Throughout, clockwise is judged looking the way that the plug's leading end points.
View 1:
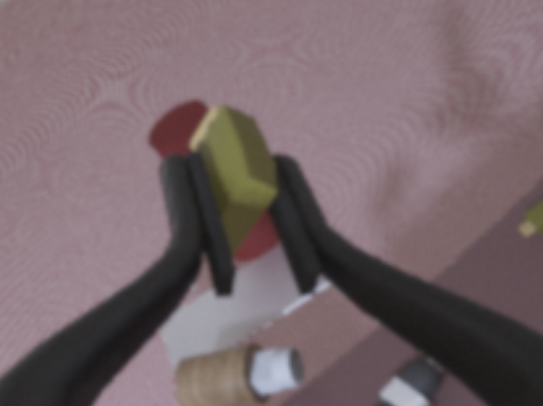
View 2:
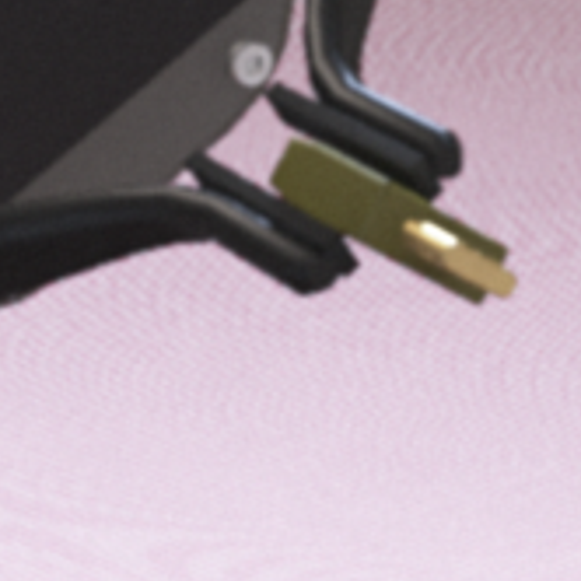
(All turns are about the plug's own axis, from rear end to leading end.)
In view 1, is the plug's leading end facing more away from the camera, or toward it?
away
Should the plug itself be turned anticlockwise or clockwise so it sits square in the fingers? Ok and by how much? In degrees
anticlockwise, 25 degrees
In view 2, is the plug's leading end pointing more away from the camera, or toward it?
toward
